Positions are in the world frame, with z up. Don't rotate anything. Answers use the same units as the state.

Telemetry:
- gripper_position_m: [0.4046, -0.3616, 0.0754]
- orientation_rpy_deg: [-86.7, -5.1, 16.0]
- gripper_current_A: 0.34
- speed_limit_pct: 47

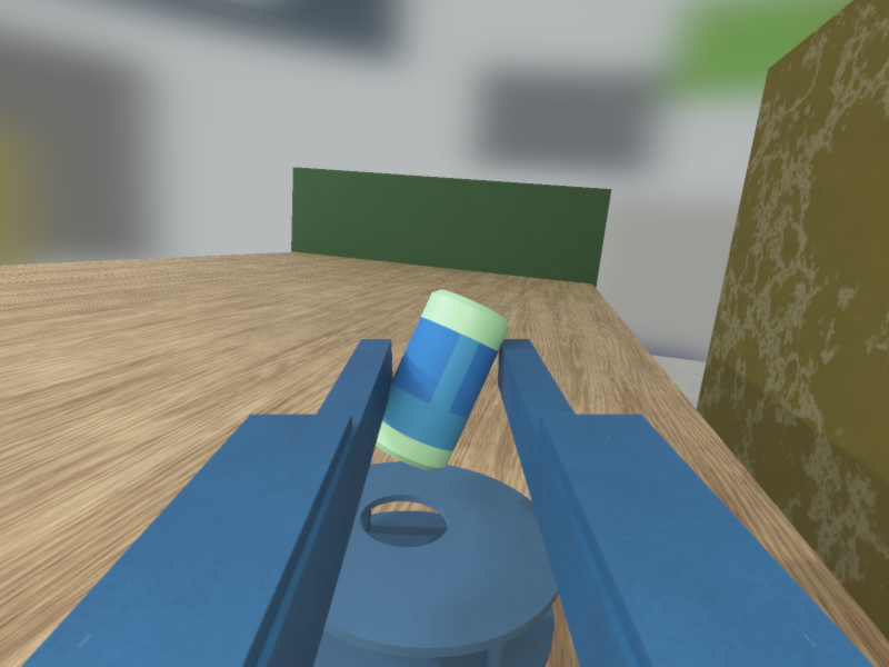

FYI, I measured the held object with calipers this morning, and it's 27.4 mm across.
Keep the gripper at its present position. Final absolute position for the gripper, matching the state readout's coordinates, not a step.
[0.4046, -0.3616, 0.0754]

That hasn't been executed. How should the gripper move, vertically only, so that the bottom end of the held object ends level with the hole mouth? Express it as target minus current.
[0.0000, 0.0000, -0.0215]

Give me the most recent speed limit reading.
47%
